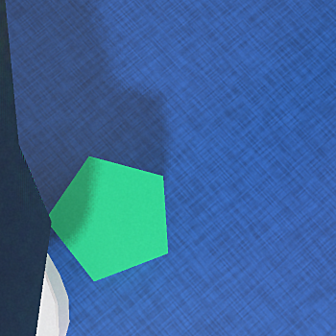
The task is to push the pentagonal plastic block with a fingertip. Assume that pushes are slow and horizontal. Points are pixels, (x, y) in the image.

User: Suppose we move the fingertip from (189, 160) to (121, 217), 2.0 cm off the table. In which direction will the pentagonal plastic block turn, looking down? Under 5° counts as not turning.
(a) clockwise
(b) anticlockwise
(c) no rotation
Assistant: c
